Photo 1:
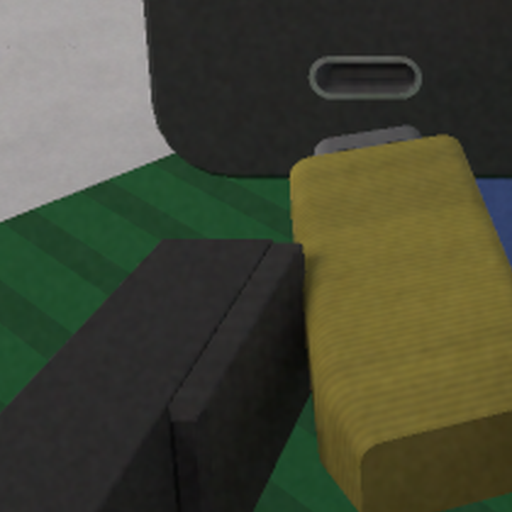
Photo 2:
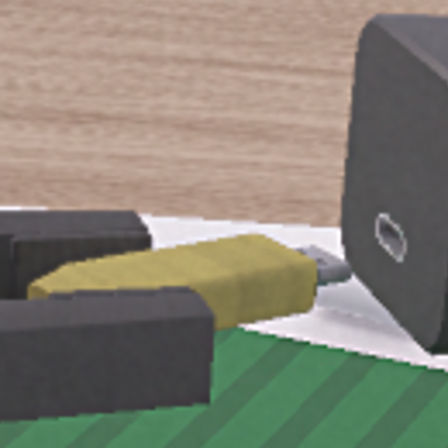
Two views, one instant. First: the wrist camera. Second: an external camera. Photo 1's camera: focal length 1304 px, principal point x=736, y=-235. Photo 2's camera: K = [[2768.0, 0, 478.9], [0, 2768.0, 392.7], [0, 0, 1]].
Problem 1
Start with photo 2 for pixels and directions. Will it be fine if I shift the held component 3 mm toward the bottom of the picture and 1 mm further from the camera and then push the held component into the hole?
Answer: Not yet. That move goes the wrong way. Swing the held component's tail end 7° toward the top of the picture and 21° further from the camera, pivoting on its tip. Move the held component 3 mm toward the top of the picture and 1 mm further from the camera. Then slide it straight in.
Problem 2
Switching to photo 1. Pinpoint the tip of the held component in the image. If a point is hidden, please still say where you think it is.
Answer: x=367, y=145
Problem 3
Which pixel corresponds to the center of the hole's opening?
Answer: x=365, y=77
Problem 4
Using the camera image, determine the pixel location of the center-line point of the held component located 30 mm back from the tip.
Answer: x=423, y=359
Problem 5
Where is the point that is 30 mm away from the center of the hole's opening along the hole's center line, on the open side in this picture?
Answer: x=233, y=272
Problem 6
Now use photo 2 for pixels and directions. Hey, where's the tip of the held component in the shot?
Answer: x=331, y=262
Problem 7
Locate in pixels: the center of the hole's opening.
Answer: x=391, y=237
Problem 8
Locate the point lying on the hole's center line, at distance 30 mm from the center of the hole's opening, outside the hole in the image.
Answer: x=147, y=242
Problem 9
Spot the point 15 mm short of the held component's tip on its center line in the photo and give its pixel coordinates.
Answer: x=231, y=281
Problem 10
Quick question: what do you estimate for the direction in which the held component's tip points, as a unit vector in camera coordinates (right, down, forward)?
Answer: [0.73, -0.17, 0.66]
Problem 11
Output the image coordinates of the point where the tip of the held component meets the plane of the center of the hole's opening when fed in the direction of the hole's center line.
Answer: x=395, y=261
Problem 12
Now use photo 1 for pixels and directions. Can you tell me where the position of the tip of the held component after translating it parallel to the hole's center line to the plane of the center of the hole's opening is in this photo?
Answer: x=394, y=101
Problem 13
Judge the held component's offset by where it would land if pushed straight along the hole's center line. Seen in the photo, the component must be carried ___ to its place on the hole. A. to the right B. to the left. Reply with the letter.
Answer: B
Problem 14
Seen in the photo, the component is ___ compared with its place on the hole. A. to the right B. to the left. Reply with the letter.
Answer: A
